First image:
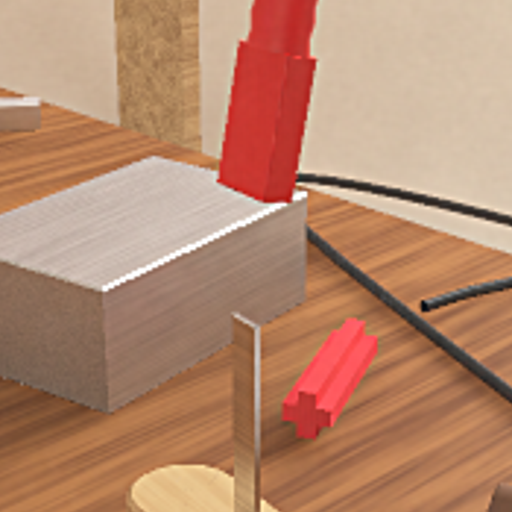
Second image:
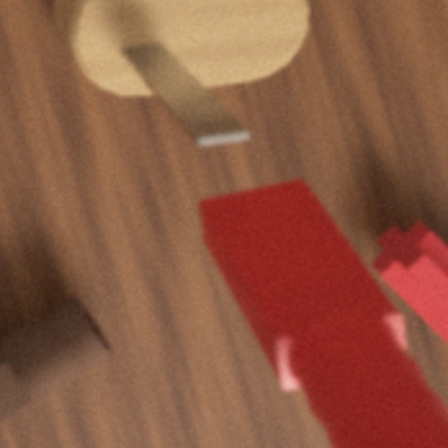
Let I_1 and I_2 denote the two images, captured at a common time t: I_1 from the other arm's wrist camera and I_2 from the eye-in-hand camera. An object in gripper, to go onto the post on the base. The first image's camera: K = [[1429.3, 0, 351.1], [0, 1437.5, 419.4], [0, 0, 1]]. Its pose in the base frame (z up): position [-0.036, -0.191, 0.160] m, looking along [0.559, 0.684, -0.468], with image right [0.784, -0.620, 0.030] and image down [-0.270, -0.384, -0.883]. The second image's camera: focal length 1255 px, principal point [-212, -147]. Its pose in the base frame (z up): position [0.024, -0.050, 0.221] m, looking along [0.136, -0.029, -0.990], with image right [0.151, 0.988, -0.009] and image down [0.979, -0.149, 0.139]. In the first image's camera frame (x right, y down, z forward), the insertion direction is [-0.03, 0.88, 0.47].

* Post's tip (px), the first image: [246, 319]
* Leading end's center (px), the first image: [254, 193]
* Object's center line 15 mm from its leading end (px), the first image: [269, 101]
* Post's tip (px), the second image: [223, 139]
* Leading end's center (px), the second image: [253, 210]
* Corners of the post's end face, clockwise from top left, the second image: [197, 139], [249, 131], [250, 139], [198, 147]
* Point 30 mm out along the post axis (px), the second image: [314, 238]
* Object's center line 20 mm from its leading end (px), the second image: [328, 330]
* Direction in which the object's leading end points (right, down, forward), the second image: [-0.03, -0.33, 0.94]
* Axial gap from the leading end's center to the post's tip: 24.4 mm
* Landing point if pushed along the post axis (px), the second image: [188, 134]
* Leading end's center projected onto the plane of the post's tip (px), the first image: [254, 330]
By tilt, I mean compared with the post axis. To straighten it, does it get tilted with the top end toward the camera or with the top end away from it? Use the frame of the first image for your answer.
Top toward
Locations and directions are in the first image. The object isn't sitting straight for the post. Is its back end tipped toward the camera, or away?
Away
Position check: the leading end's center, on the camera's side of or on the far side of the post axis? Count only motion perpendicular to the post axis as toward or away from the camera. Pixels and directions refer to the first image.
Camera's side
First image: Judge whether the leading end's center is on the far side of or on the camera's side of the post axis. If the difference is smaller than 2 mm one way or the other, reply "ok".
Camera's side
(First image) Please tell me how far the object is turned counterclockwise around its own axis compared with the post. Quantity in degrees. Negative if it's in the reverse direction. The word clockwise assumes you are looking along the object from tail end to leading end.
4.6
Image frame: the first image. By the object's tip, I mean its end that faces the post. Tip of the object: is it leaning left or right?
Left.
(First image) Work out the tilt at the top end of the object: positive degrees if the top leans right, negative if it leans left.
+9.4°
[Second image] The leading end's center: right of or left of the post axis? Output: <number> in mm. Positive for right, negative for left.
-4.8
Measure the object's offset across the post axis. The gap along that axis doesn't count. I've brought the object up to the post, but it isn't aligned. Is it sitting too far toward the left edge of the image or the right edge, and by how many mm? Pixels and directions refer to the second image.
The left edge, 4.8 mm
